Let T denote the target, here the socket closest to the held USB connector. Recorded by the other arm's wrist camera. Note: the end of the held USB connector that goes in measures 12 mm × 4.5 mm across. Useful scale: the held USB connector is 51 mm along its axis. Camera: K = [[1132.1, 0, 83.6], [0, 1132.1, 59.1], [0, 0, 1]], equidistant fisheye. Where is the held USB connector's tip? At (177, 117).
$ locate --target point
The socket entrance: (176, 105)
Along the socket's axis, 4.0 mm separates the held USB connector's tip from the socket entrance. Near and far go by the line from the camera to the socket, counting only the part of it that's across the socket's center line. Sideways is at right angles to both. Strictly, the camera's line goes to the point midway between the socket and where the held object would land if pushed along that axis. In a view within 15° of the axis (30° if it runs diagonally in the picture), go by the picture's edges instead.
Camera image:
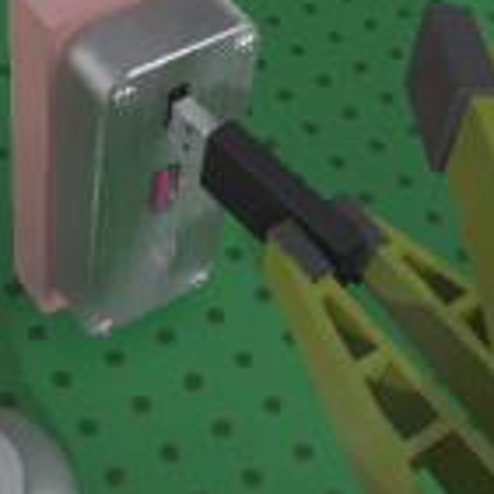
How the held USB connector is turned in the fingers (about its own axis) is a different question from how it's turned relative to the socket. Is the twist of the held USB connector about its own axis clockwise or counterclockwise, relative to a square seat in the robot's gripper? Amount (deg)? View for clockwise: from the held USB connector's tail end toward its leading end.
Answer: Unclear from this view: somewhere between 14° clockwise and 16° counterclockwise. I'd look again from closer, or from another side.

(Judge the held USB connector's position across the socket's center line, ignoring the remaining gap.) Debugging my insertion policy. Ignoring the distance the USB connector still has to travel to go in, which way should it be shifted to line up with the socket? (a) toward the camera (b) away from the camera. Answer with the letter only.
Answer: b

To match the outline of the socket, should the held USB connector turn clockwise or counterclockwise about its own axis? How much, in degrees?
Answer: Unclear from this view: somewhere between 4° clockwise and 26° counterclockwise. I'd look again from closer, or from another side.

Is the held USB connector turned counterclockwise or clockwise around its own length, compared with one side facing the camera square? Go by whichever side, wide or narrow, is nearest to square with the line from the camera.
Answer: Clockwise

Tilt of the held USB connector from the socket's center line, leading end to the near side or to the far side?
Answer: Near side

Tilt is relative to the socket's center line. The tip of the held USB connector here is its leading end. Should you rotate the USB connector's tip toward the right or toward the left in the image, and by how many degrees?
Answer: Toward the right, 6°

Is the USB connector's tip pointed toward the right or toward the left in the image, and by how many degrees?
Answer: Toward the left, 6°

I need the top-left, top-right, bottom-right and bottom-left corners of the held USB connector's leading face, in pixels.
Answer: (172, 103), (188, 94), (182, 130), (167, 139)

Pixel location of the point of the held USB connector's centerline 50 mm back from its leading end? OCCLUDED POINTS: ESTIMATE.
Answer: (342, 267)

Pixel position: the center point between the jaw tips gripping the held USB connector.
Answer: (301, 227)

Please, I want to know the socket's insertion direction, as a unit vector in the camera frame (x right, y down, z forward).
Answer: [-0.52, -0.63, 0.58]

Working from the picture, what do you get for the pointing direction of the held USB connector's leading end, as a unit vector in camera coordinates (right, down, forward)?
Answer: [-0.63, -0.58, 0.52]

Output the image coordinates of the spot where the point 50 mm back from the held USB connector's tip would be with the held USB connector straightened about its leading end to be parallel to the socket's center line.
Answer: (318, 282)

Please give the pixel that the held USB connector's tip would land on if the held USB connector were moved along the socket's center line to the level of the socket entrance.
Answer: (167, 105)
